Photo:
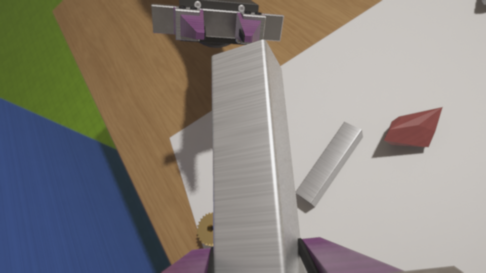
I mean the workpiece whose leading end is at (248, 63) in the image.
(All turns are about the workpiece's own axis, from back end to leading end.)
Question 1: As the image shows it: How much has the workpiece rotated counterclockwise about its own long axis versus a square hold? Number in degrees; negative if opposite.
23
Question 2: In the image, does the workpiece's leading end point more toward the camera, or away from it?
Away
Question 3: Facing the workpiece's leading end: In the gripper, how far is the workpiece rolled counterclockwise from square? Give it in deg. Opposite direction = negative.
-23
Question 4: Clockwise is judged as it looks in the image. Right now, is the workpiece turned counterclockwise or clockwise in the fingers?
Counterclockwise
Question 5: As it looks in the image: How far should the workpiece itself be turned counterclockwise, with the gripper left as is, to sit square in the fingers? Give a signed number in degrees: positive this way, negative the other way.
-23
